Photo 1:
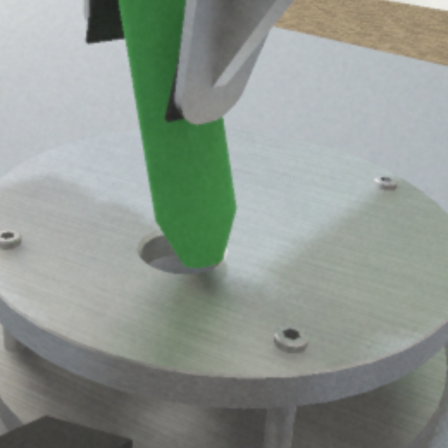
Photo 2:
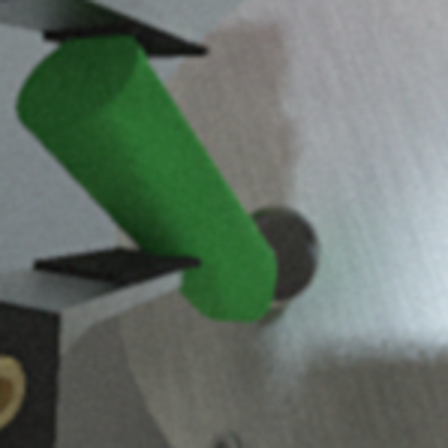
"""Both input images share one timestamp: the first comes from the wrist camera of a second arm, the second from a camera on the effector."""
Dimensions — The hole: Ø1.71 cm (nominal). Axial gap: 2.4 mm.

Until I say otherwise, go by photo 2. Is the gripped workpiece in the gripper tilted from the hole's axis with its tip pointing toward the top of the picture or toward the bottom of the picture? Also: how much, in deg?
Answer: 19° down
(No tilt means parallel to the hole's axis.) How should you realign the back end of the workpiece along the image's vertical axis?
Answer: Tilt it down
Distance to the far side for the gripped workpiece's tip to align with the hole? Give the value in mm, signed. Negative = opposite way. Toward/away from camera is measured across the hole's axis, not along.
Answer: -0.2
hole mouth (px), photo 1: (182, 249)
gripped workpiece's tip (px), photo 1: (203, 261)
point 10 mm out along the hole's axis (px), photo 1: (184, 207)
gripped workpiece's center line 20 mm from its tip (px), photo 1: (187, 162)
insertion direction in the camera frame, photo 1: [-0.03, 0.91, 0.40]
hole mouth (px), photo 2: (272, 255)
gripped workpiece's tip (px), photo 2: (250, 301)
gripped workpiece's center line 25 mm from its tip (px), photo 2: (194, 229)
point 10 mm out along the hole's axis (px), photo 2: (249, 245)
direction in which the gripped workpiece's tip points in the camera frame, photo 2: [0.38, 0.61, 0.70]
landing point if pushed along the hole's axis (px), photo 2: (256, 302)
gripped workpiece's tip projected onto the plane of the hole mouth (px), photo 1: (202, 271)
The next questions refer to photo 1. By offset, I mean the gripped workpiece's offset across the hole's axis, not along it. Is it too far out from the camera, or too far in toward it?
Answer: Too far in toward the camera, 7.9 mm.
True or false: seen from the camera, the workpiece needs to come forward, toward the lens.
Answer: False
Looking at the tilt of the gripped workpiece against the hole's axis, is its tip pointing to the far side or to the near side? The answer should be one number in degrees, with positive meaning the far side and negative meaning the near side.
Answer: -15
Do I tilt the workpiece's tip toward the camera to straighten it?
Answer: No.
